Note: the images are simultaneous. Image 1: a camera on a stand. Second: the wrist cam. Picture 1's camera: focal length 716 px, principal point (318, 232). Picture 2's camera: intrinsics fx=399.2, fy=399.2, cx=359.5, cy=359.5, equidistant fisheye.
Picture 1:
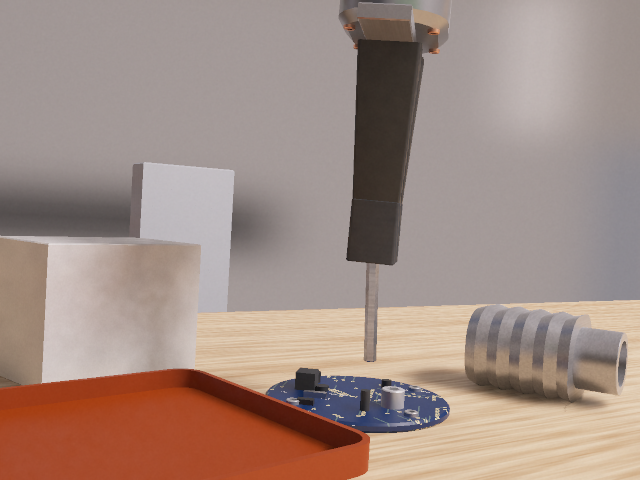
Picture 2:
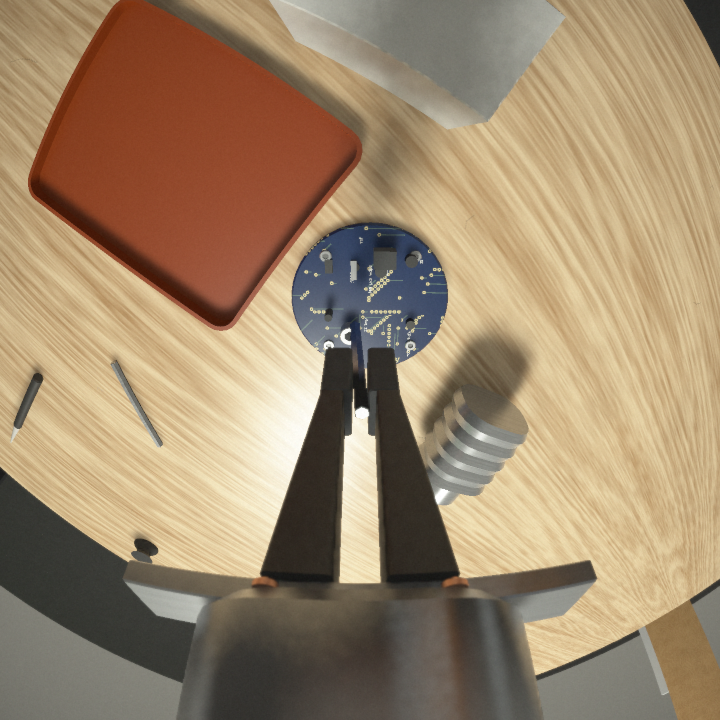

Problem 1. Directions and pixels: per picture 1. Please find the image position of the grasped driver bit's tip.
(369, 361)

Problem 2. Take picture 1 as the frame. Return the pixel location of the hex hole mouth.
(393, 388)

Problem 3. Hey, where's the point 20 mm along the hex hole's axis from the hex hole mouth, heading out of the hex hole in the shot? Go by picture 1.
(396, 342)

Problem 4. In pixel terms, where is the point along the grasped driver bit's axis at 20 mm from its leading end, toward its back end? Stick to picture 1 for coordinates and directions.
(371, 315)

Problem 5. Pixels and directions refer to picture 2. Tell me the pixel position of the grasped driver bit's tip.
(355, 326)

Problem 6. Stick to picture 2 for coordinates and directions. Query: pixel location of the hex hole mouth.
(349, 336)

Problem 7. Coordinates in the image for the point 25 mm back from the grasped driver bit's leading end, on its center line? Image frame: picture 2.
(356, 349)

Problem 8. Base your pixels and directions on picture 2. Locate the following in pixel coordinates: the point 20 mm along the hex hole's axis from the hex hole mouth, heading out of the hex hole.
(348, 355)

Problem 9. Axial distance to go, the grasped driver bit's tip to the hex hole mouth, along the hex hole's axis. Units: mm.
10.4 mm

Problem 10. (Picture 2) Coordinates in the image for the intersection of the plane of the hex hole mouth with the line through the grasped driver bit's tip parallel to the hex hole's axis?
(355, 317)

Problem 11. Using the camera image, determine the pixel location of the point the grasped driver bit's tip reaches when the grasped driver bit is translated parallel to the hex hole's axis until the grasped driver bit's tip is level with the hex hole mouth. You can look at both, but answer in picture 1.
(368, 384)

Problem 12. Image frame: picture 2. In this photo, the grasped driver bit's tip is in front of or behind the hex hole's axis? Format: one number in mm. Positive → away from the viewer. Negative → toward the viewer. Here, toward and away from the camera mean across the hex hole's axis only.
-11.1

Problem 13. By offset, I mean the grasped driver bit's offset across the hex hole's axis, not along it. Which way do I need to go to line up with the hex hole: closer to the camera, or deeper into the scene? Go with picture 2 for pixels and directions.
Deeper into the scene.

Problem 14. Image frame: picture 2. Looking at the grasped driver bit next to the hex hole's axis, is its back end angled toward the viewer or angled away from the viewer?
Toward

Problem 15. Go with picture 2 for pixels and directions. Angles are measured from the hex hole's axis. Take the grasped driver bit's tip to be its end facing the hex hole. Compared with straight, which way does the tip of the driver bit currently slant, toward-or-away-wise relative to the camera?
Away from the camera

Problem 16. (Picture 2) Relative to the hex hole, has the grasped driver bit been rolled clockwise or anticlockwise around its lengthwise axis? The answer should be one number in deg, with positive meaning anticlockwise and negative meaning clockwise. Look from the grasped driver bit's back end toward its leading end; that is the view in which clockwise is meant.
+5

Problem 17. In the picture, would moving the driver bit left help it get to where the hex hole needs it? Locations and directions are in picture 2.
Yes

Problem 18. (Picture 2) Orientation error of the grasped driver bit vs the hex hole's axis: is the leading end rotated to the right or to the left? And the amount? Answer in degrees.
2° left

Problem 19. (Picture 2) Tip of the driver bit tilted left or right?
Left

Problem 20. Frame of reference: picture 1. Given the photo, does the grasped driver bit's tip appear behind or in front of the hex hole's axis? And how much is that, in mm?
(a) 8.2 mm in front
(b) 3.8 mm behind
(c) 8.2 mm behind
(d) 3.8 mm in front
b
